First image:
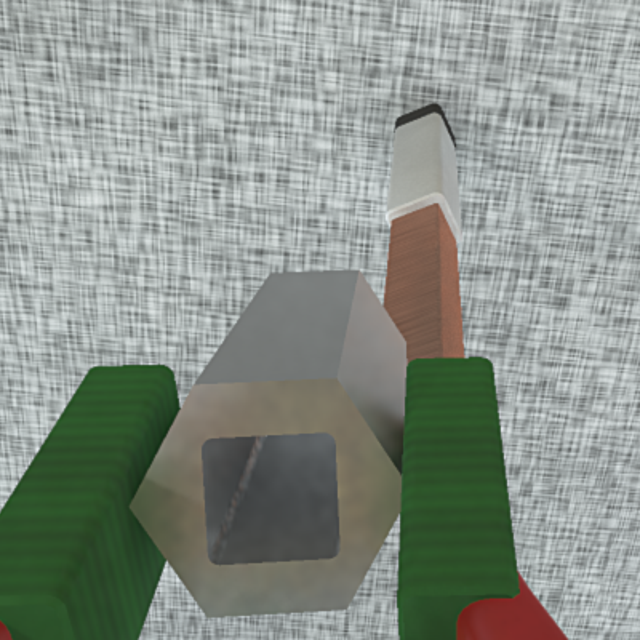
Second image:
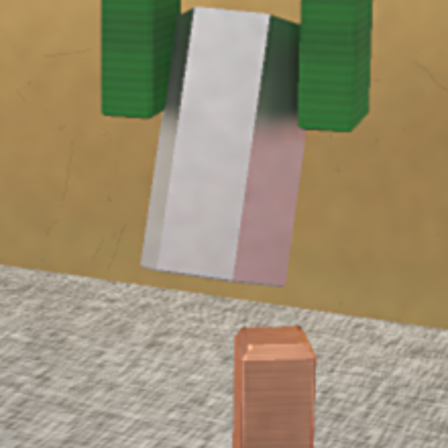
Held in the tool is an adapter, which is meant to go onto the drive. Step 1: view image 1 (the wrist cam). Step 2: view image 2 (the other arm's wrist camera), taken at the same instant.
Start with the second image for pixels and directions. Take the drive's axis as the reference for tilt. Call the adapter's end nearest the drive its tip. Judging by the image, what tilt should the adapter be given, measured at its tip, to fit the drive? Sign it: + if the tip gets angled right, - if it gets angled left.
7°
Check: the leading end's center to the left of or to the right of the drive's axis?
left
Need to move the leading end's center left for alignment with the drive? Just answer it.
no
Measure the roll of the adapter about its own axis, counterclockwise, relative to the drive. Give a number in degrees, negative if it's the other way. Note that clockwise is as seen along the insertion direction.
-22
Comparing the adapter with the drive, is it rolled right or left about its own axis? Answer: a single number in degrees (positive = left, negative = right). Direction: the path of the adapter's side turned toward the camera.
22
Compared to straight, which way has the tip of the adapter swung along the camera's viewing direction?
Toward the camera
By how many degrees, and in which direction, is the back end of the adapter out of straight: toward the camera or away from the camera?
16°, away from the camera
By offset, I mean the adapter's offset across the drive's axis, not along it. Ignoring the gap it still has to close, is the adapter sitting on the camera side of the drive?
No
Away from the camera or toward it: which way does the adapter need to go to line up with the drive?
toward
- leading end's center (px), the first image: (318, 345)
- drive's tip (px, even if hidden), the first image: (422, 408)
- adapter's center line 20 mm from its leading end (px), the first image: (303, 393)
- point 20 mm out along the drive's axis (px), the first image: (421, 498)
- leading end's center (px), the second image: (211, 276)
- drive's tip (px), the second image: (274, 335)
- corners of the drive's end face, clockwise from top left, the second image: (240, 325), (300, 324), (310, 345), (248, 347)
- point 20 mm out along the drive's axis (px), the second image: (277, 222)
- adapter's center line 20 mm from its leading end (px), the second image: (226, 169)
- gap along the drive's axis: 4 mm
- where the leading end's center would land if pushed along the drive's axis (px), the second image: (211, 297)
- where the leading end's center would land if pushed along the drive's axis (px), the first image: (321, 330)
